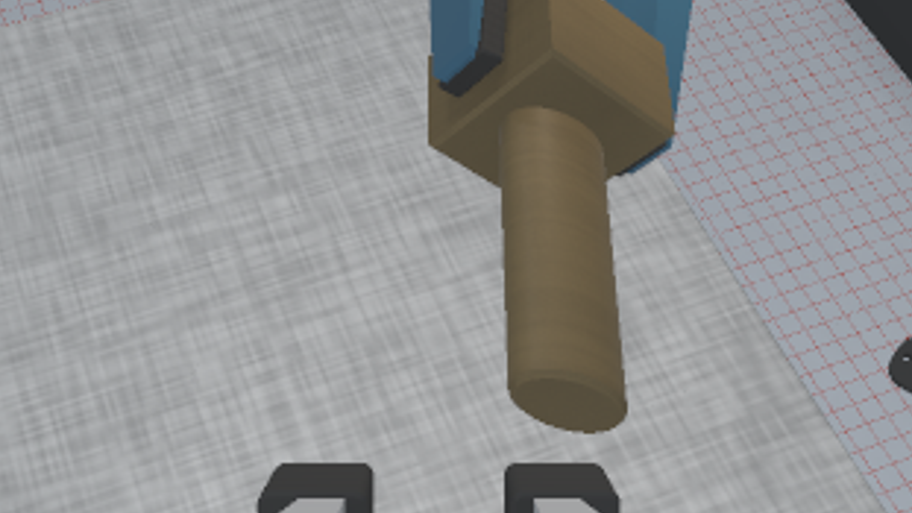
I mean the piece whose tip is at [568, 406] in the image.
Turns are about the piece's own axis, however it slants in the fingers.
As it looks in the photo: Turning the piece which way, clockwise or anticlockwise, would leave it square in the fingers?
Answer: Anticlockwise
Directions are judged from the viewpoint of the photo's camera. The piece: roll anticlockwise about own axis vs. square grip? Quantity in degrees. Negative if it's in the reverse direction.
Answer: -7
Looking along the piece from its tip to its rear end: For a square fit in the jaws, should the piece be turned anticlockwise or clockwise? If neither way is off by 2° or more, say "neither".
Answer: Anticlockwise
